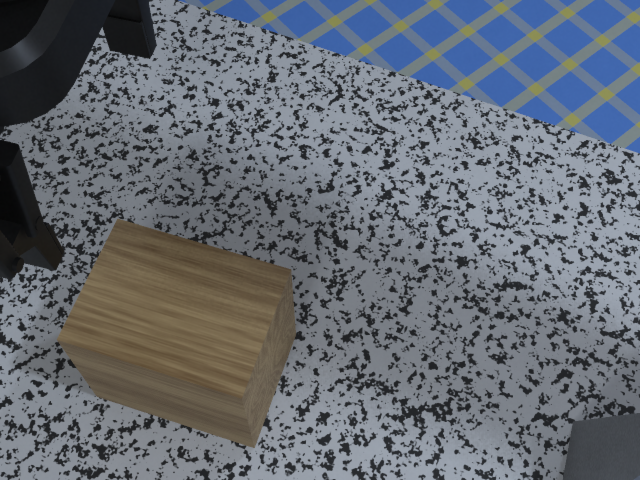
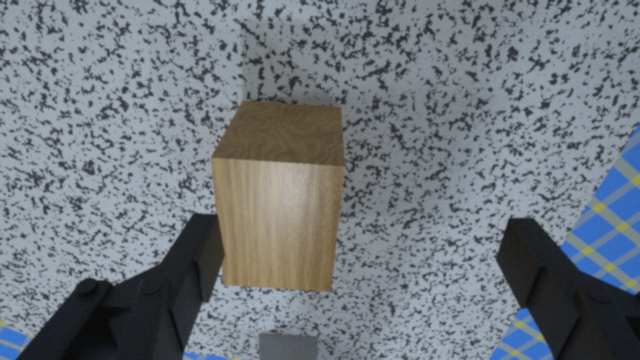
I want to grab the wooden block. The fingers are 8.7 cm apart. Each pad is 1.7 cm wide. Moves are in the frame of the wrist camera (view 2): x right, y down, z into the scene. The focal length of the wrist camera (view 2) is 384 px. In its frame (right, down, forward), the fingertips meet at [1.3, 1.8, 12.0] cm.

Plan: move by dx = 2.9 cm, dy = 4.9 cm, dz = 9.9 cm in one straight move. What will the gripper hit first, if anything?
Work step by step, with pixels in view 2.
Path of the gripper's tip: [360, 236] to [392, 297]
Height above the table: 11.6 cm to 5.7 cm
After 9.3 cm, a finger hits the wooden block at [305, 278].
Answer: The wooden block

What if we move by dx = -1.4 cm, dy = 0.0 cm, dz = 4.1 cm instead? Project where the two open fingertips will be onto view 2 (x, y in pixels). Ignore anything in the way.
[213, 221] and [421, 223]

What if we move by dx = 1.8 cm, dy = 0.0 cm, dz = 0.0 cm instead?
[279, 234] and [560, 239]
